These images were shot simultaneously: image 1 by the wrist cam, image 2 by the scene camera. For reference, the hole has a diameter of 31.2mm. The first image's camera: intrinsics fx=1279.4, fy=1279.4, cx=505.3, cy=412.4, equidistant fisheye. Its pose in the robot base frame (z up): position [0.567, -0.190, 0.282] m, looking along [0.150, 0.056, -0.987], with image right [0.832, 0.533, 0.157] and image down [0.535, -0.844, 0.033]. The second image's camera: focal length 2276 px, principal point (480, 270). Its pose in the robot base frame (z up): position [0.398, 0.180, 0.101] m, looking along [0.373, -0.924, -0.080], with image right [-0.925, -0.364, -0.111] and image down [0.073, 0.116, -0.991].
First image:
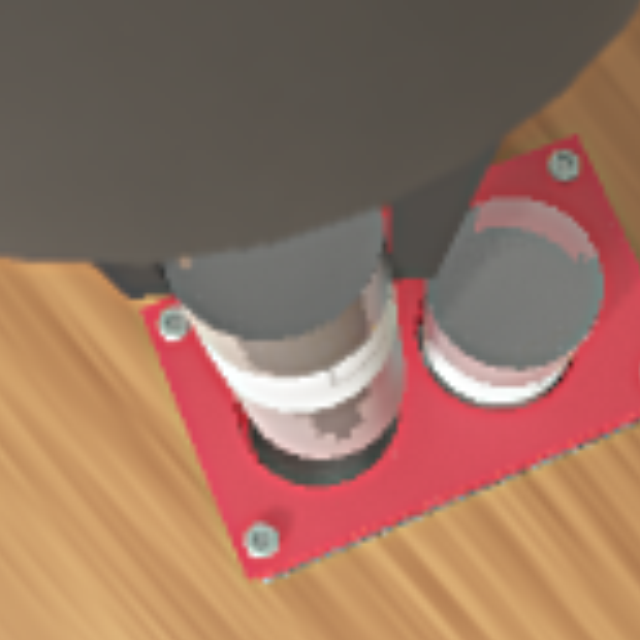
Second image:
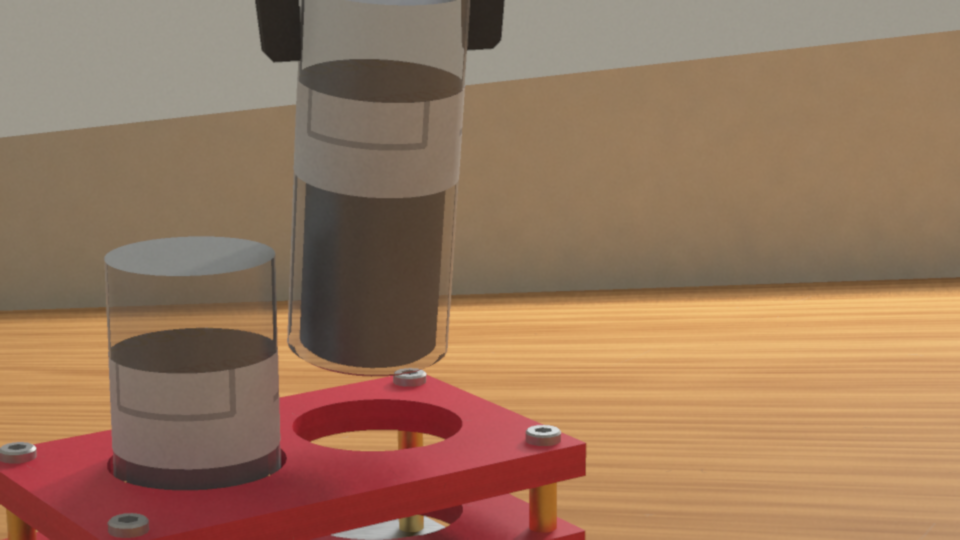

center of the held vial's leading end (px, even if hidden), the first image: (324, 379)
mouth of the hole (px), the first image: (318, 404)
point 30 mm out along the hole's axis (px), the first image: (306, 377)
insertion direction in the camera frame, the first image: [-0.08, 0.14, 0.99]
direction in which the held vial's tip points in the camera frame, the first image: [-0.03, 0.25, 0.97]
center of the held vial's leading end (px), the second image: (367, 349)
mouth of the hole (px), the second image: (377, 424)
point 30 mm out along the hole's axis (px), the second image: (375, 264)
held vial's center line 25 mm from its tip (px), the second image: (374, 217)
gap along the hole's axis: 15.0 mm
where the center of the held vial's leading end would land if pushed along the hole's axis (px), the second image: (368, 428)
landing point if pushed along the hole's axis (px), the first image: (328, 393)
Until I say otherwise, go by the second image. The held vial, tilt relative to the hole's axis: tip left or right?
left
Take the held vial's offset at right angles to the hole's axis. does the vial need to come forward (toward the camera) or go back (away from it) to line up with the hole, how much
back, 2.4 mm
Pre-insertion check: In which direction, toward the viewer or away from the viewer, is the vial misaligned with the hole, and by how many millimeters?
Toward the viewer, 2.4 mm
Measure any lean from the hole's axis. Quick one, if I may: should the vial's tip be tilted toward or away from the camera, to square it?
Toward
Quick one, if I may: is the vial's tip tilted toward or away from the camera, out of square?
Away
